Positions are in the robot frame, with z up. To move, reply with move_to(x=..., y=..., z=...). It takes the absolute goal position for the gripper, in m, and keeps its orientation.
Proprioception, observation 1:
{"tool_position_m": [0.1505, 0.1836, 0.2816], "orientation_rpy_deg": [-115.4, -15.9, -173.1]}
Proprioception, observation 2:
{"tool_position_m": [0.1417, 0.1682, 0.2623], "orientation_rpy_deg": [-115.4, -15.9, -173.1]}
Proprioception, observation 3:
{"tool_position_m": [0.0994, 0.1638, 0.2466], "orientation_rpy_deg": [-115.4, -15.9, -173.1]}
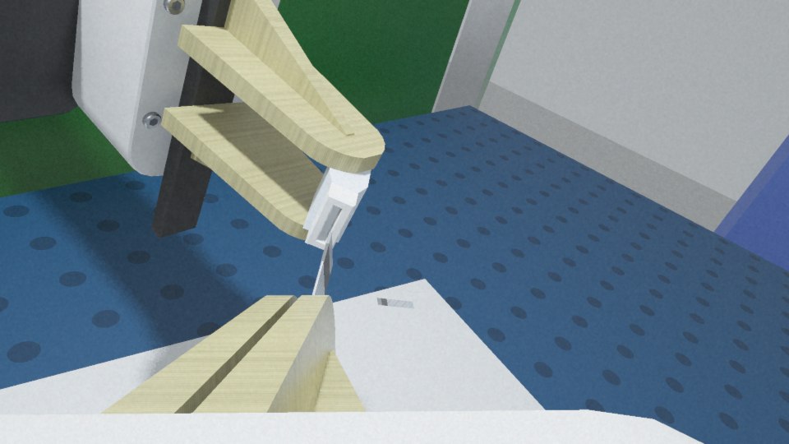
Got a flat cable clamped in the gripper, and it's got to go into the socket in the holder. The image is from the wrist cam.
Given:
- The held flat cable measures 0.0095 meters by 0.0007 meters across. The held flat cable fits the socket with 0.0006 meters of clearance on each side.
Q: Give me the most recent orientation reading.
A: [-115.4, -15.9, -173.1]

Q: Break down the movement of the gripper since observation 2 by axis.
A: [-0.0423, -0.0044, -0.0157]
